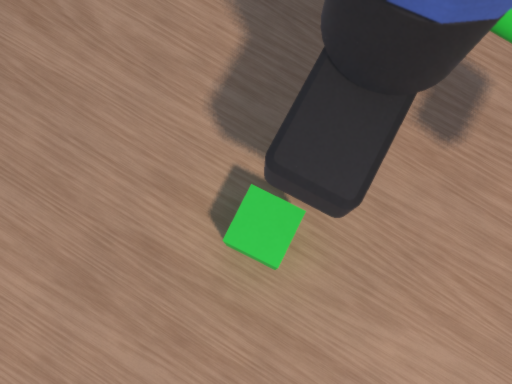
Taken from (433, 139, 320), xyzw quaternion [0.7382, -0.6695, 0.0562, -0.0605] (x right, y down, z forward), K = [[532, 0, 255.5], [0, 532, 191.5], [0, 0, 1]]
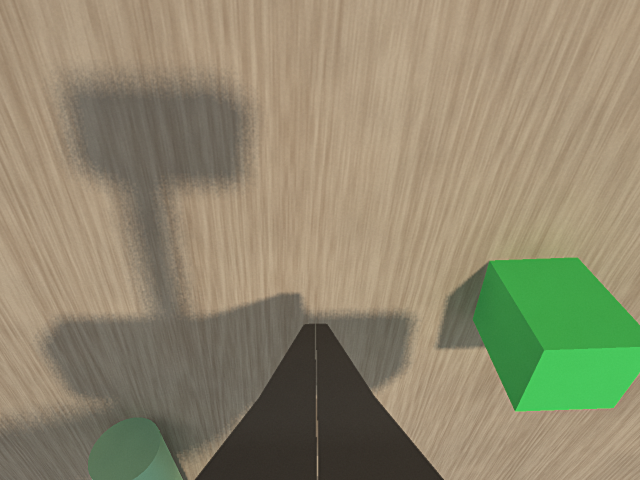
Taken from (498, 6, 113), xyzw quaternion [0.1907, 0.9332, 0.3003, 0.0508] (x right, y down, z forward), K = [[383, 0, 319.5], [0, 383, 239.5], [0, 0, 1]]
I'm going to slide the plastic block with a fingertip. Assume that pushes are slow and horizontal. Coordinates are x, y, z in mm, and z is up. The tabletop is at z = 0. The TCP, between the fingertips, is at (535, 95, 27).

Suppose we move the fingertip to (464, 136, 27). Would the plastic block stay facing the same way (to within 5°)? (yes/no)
yes

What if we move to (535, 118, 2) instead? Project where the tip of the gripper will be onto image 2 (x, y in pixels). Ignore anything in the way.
(336, 314)

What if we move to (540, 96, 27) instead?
(303, 333)

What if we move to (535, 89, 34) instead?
(308, 332)

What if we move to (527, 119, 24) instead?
(361, 355)

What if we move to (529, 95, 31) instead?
(333, 332)
